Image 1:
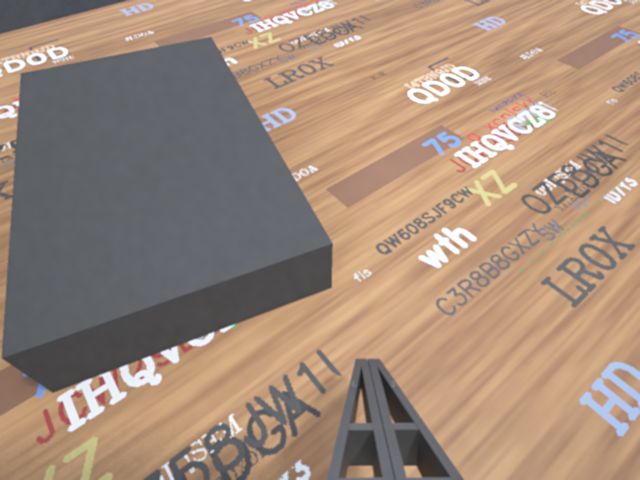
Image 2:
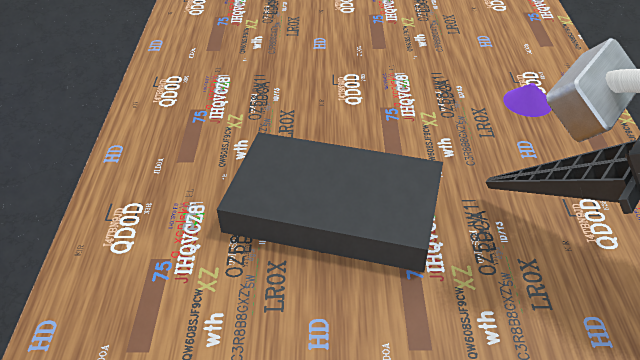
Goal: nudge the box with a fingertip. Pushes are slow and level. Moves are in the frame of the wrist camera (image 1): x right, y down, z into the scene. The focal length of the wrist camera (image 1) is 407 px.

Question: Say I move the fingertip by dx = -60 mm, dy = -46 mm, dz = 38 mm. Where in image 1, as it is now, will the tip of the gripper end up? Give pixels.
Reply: (197, 215)

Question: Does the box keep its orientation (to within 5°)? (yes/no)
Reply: yes

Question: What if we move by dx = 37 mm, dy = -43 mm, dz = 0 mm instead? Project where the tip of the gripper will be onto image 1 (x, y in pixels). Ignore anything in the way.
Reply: (498, 215)
